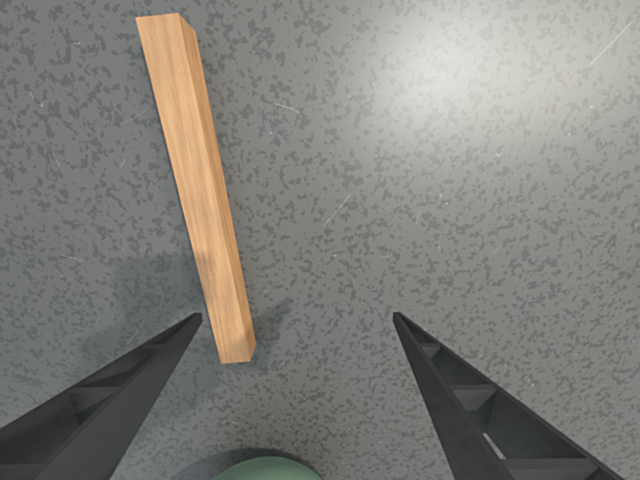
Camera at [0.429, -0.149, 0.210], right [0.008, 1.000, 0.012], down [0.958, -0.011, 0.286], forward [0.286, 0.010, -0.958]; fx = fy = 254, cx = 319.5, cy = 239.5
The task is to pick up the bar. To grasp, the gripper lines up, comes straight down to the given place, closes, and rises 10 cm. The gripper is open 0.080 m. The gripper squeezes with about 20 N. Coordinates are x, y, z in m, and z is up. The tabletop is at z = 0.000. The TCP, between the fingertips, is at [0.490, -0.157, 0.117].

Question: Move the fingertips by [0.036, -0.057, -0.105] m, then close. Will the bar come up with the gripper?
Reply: Yes

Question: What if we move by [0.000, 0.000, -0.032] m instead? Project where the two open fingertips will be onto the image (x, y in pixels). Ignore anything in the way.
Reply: [228, 282] and [376, 282]

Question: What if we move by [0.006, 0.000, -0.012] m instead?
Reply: [215, 313] and [384, 313]

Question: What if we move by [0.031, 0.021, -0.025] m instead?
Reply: [268, 338] and [413, 338]
